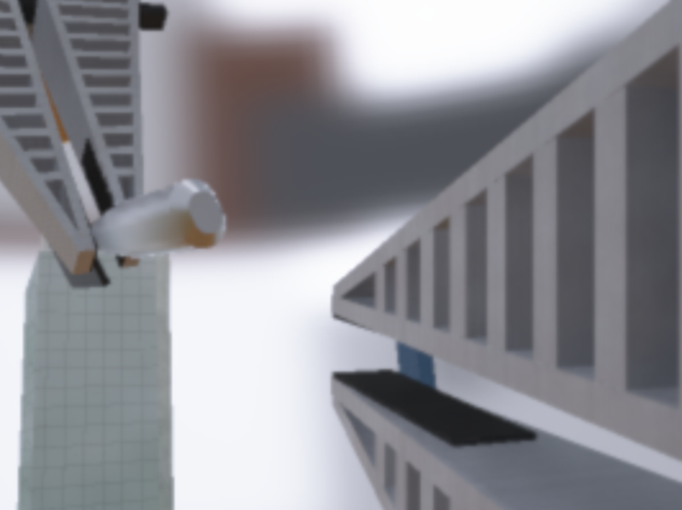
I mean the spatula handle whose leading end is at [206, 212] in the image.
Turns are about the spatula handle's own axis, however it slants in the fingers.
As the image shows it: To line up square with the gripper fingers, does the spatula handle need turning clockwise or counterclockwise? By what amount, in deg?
clockwise, 20°
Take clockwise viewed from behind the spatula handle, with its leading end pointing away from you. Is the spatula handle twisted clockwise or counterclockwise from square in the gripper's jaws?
clockwise
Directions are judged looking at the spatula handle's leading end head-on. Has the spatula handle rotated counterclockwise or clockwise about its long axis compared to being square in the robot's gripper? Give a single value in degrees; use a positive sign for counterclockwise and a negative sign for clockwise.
20
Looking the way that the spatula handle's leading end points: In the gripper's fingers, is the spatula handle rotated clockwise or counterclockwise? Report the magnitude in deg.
clockwise, 20°
